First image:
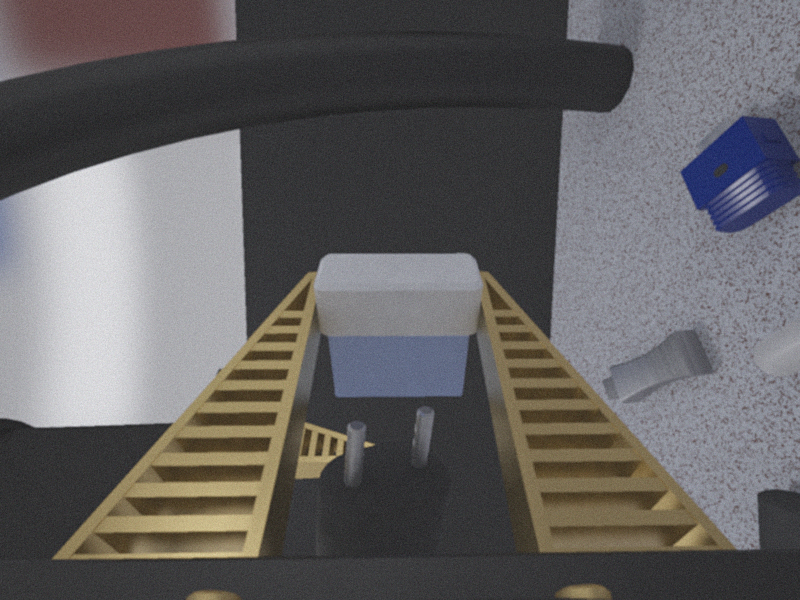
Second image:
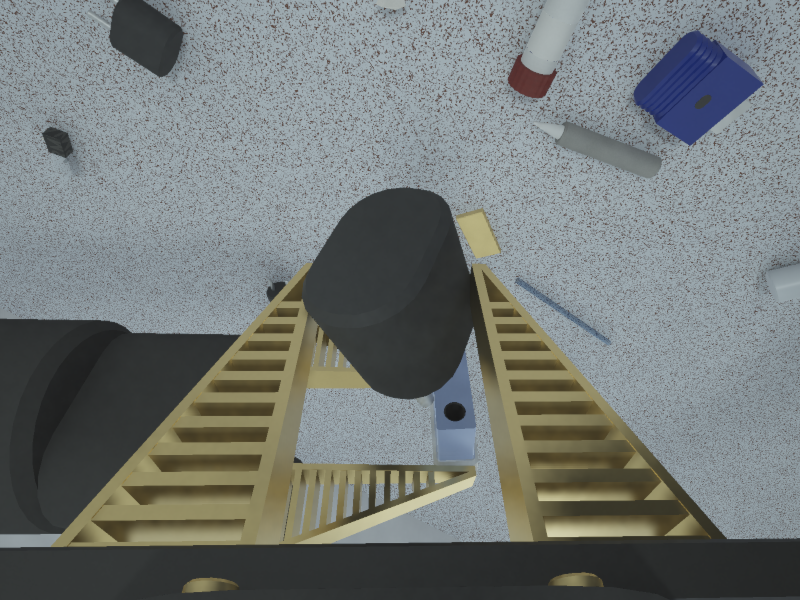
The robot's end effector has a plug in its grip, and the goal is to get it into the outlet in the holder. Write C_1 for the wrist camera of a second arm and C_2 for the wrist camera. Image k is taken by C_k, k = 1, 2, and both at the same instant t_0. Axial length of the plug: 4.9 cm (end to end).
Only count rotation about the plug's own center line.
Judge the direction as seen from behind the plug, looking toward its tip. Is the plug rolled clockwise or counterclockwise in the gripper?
Clockwise

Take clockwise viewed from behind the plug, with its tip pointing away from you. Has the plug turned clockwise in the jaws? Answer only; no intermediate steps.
Yes
